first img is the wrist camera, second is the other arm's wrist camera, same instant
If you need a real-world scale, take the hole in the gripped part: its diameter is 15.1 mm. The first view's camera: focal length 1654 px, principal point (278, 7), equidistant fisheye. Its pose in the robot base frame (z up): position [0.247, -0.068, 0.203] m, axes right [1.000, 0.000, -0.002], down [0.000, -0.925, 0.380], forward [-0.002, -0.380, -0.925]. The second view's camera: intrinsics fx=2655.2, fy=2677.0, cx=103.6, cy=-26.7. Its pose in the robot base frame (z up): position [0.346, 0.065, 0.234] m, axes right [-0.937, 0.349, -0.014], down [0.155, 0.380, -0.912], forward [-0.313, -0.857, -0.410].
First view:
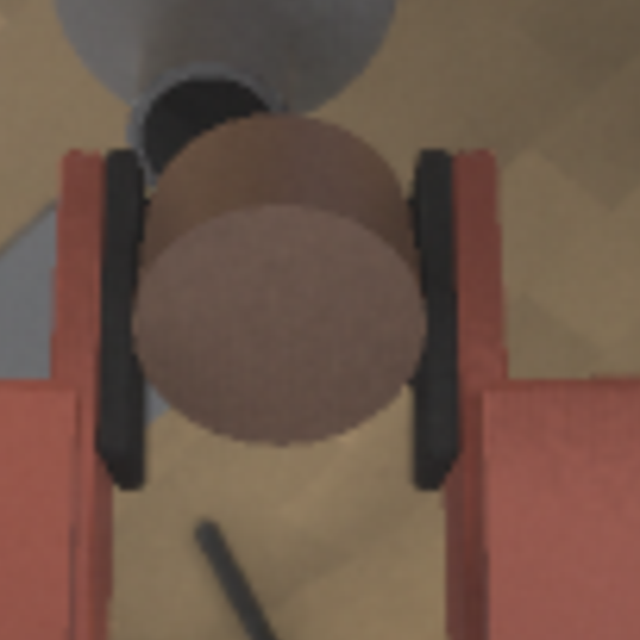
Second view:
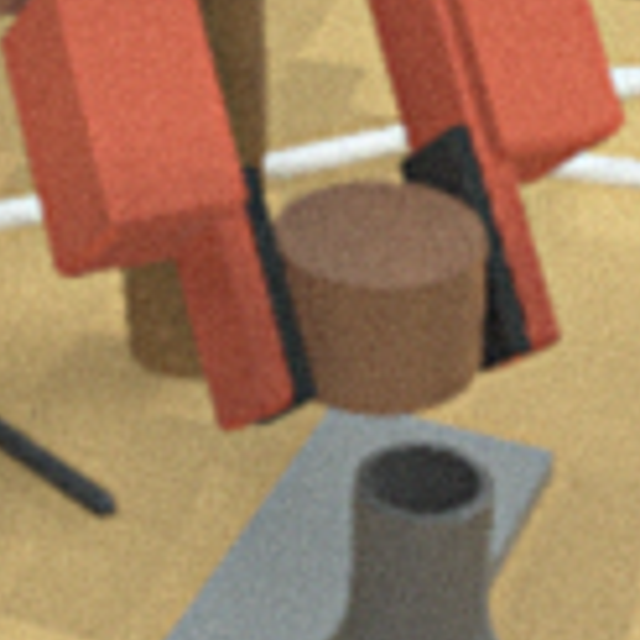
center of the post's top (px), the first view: (209, 138)
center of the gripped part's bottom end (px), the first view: (278, 229)
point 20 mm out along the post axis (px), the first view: (199, 261)
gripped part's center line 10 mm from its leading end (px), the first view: (279, 300)
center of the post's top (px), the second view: (423, 480)
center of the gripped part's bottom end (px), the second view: (375, 359)
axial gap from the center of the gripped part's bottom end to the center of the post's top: 15.3 mm
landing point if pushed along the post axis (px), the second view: (371, 492)
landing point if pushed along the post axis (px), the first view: (278, 138)
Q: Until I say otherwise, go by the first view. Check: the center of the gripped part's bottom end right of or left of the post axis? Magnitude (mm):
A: 5.8 mm right
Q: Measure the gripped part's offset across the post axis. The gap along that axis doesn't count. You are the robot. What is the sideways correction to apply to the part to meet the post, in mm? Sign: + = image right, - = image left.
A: -5.8 mm
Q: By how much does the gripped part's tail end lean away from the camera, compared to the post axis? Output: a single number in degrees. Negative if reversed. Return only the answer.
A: 0
